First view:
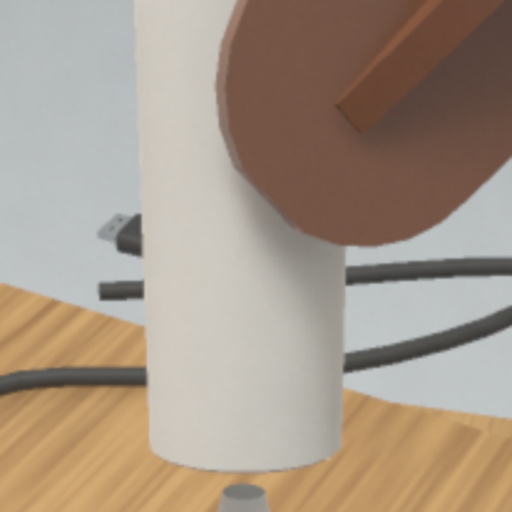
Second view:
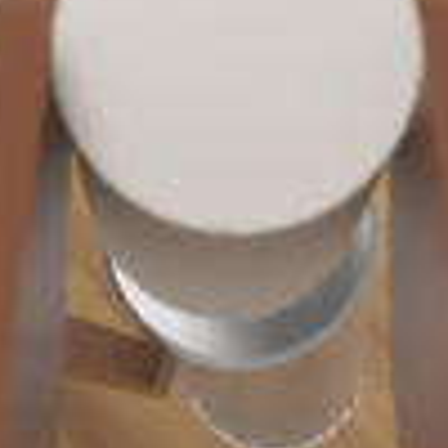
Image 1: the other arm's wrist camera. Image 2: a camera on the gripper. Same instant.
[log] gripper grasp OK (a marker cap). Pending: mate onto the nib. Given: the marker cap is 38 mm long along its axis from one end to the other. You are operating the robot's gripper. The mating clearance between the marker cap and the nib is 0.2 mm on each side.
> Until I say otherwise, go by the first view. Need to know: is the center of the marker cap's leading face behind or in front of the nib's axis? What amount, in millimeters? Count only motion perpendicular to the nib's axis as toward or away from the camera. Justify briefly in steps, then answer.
Leading end at (245, 445), nib at (243, 491)
Gap along the axis ≈ 4.4 mm
Pushed straight on, it lands at (245, 491)
Its miss has a component of 0.3 px away from the viewer
Scale that way ≈ 4.12 px/mm
Offset = 0.3 / 4.12 = 0.1 mm
Final answer: 0.1 mm behind
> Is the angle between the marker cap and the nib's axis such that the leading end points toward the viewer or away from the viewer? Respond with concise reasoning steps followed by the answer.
If it were straight, the marker cap would be seen about 70° from end-on
It's seen about 73° from end-on
Its back end leans 73 - 70 = 3° away from the viewer, so its leading end points toward the viewer
Final answer: Toward
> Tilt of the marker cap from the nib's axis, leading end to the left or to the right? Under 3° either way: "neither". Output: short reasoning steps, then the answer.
Leading end at (245, 445)
20 mm back along its center line: (244, 212)
If it were straight, that would be at (247, 214)
The difference has a component of 3.4 px to the left
At about 12.12 px/mm, that's 3.4 / 12.12 = 0.3 mm
Its back end leans asin(0.3 / 20) = 1° that way, so its leading end points to the right
Final answer: neither
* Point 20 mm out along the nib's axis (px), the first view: (245, 268)
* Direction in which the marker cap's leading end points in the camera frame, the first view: [0.01, 0.92, 0.39]
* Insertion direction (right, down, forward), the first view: [0.00, 0.90, 0.44]
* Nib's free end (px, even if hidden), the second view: (228, 188)
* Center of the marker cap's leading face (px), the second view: (225, 180)
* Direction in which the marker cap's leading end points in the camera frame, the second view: [0.00, 0.30, 0.95]
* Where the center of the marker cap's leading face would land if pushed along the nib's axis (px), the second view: (228, 191)
